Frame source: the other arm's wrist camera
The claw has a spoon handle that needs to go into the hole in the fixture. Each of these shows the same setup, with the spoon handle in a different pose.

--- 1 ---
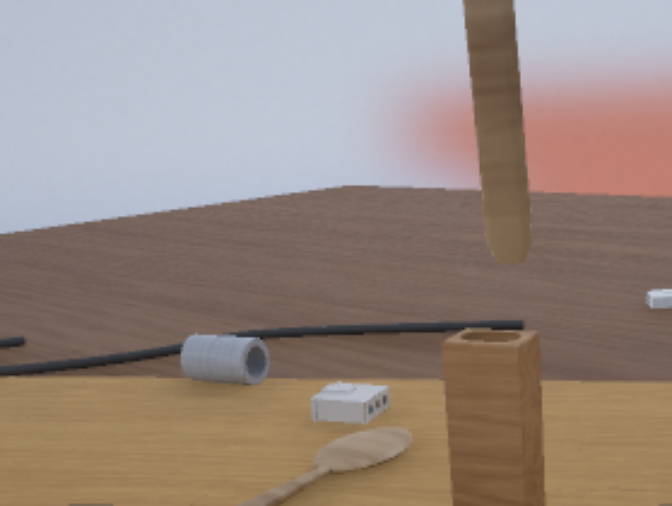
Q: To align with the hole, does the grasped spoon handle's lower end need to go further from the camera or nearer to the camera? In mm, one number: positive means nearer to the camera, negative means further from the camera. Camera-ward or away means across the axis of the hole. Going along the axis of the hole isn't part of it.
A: -2.2

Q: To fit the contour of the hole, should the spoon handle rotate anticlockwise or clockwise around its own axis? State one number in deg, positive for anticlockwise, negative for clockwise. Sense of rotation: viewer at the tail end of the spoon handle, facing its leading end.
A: -9

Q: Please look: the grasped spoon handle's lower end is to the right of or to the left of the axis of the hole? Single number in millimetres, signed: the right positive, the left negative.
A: 5.0
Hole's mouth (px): (490, 336)
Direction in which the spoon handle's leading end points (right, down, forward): [0.09, 0.90, 0.42]

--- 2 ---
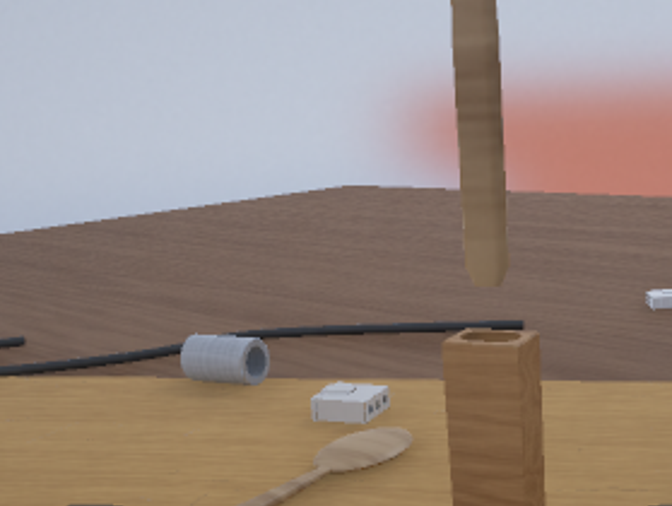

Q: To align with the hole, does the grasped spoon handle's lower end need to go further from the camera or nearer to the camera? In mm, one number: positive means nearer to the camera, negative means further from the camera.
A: 0.0

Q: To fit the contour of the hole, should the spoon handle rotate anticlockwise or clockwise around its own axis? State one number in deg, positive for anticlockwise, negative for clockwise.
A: 0

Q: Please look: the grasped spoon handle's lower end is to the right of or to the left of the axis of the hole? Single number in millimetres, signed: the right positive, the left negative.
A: 0.0
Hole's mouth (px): (490, 336)
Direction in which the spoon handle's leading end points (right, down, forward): [0.05, 0.93, 0.35]

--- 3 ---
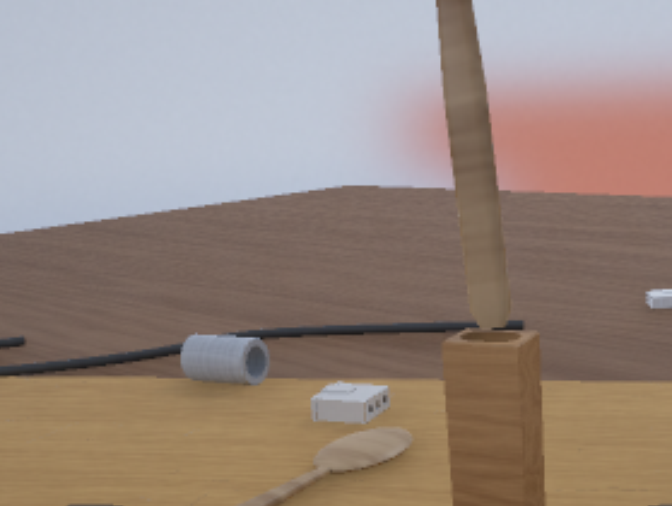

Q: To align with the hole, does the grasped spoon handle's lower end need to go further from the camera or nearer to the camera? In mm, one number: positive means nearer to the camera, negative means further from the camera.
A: 4.4

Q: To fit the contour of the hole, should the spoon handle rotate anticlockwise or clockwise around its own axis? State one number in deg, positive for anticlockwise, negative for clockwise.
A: 0

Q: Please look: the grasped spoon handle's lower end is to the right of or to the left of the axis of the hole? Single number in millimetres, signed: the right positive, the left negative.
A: 0.6
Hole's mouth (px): (490, 336)
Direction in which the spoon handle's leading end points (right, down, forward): [0.12, 0.97, 0.20]

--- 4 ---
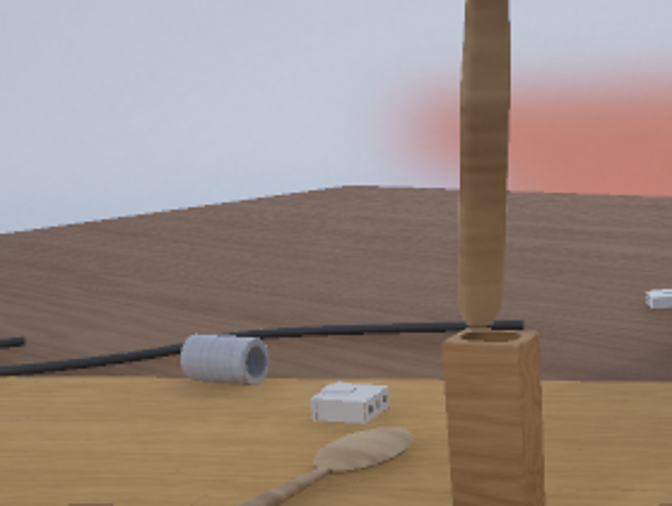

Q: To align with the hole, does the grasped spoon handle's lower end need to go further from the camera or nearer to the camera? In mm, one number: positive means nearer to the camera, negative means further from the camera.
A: 0.8

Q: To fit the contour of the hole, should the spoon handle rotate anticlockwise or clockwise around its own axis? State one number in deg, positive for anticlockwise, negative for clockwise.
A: -38

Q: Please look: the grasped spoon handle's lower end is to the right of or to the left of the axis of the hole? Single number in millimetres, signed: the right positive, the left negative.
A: -2.1
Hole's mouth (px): (490, 336)
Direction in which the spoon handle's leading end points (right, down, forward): [-0.03, 0.85, 0.53]

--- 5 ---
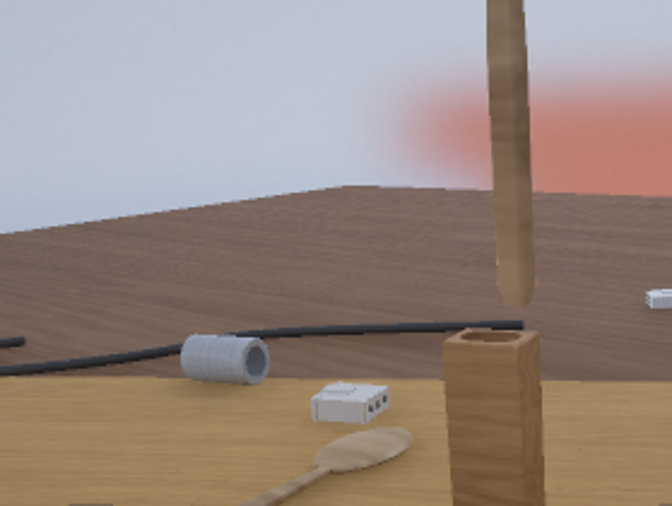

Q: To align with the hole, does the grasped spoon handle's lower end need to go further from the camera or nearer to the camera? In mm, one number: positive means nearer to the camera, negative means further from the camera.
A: -2.6

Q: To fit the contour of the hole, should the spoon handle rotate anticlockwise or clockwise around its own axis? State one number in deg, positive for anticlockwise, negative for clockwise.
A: 29

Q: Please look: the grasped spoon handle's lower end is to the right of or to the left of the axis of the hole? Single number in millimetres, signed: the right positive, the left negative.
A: 5.8
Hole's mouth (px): (490, 336)
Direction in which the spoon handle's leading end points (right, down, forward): [0.05, 0.93, 0.35]

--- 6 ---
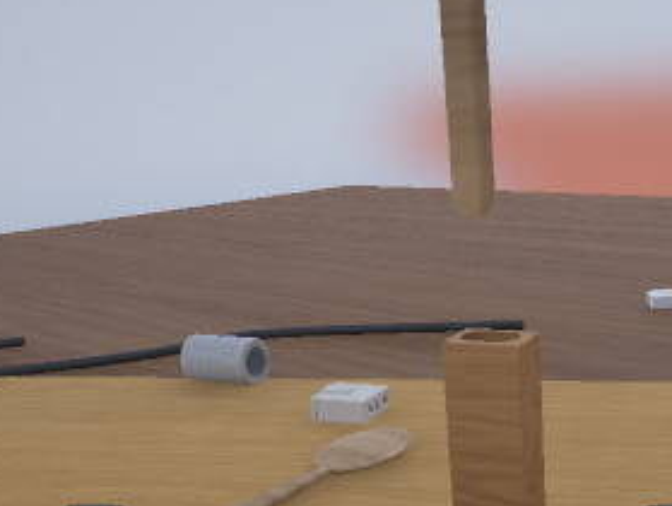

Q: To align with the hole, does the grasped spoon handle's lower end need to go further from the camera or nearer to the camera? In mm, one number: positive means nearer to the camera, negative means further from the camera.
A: -4.6

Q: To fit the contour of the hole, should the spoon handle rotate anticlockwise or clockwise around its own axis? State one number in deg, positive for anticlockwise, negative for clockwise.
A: 14

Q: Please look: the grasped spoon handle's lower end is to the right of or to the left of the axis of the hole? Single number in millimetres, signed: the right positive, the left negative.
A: -1.9
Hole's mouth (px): (490, 336)
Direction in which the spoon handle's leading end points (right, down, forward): [0.05, 0.92, 0.39]

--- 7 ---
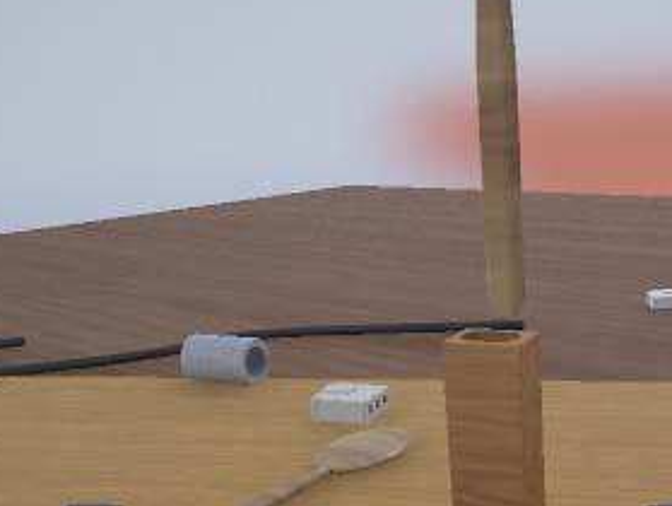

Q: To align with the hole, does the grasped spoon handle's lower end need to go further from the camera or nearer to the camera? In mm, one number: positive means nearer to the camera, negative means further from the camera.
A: 1.4

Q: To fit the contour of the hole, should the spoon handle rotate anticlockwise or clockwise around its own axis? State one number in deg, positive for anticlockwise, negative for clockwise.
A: 25

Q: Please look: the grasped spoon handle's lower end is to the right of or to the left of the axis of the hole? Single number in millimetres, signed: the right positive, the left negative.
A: 3.7
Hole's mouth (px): (490, 336)
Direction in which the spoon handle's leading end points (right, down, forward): [0.05, 0.93, 0.35]

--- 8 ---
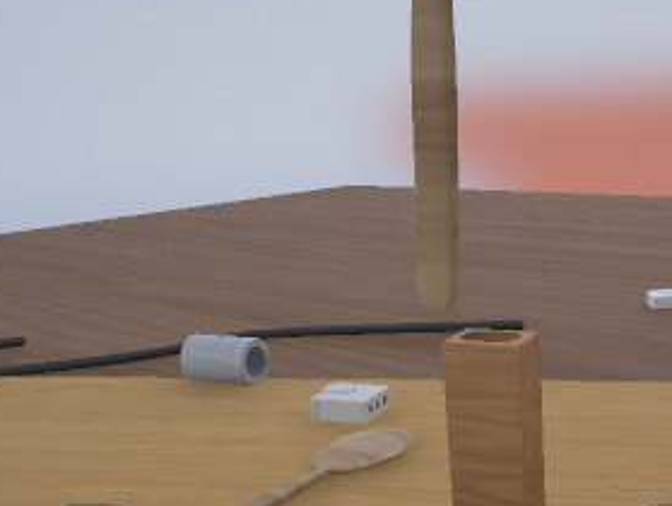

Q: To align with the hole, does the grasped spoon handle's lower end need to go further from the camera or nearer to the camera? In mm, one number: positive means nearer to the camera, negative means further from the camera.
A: 4.8

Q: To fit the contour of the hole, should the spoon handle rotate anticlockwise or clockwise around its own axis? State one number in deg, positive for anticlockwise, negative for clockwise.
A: 0

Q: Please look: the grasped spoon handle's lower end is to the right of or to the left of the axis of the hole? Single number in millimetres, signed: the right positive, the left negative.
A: -10.4
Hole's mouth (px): (490, 336)
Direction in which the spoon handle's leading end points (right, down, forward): [0.00, 0.93, 0.37]
